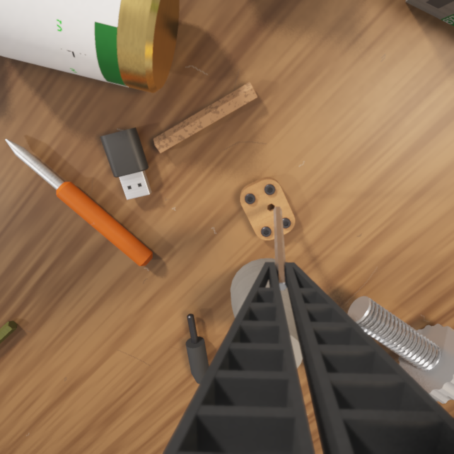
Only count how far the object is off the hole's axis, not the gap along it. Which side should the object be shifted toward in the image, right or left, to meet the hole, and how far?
Left, 3 mm

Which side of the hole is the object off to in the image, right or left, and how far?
Right, 3 mm

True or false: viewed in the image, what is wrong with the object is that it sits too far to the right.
True

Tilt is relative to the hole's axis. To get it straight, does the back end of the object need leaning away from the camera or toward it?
Toward the camera

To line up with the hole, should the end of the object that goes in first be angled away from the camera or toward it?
away

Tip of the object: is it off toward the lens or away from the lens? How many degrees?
Toward the lens, 12°

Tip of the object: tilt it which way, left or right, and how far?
7° to the left

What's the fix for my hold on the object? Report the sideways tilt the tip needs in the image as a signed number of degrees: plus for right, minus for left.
-7°
